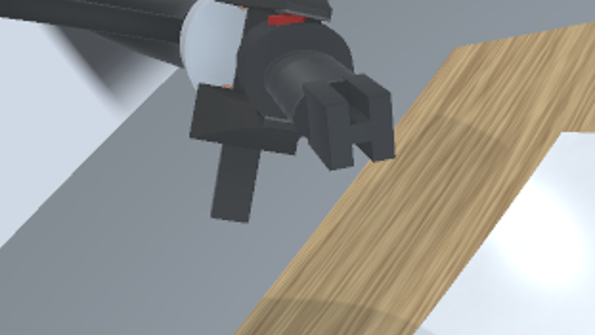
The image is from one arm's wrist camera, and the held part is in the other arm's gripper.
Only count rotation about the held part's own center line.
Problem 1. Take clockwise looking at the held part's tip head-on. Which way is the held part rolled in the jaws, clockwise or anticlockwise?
Anticlockwise
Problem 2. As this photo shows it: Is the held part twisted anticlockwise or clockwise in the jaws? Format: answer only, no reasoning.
Anticlockwise
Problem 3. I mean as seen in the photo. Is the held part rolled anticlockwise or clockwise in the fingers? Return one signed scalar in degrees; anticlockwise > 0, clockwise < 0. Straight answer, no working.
18.9
